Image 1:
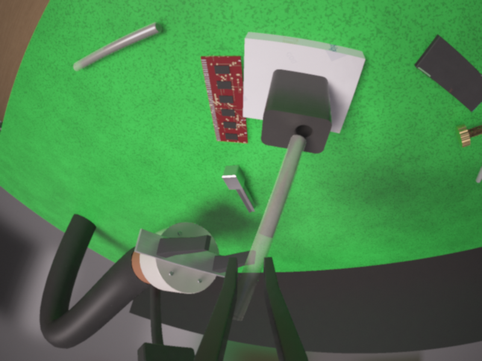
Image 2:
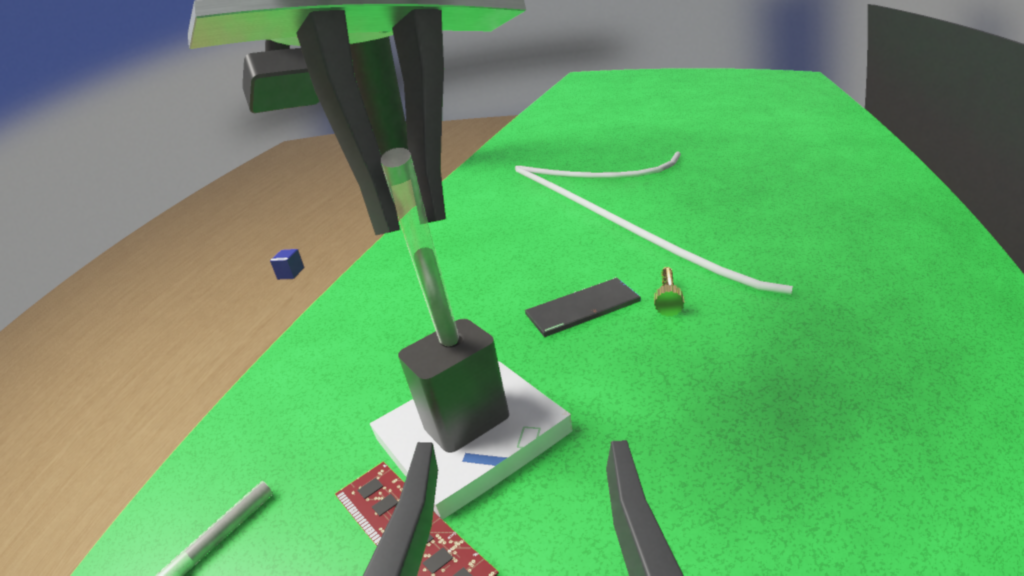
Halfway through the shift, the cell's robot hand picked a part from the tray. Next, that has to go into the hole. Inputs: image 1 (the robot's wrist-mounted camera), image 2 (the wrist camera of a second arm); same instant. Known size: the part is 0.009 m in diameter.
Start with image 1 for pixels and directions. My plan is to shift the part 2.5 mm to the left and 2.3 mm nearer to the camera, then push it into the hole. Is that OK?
No. That move goes the wrong way. Swing the part's rear end 12° to the right and 19° nearer to the camera, pivoting on its tip. Shift the part 2.5 mm to the right and 2.3 mm nearer to the camera. Then push it straight in.
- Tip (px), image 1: (299, 138)
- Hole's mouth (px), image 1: (303, 132)
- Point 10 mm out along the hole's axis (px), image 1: (303, 144)
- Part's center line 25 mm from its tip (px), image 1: (285, 178)
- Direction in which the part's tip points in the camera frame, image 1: [0.35, -0.90, 0.25]
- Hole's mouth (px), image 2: (452, 339)
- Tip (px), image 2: (449, 338)
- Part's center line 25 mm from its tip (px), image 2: (439, 306)
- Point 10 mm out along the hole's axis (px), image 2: (447, 321)
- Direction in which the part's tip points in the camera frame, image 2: [0.06, 0.59, 0.80]
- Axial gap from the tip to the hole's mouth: 3.5 mm
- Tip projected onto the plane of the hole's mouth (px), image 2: (450, 344)
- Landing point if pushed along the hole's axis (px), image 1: (299, 134)
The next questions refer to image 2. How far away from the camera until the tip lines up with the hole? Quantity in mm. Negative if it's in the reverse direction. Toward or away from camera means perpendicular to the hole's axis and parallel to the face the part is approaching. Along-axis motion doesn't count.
3.2
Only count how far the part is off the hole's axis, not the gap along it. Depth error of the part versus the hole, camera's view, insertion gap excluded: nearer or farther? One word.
nearer
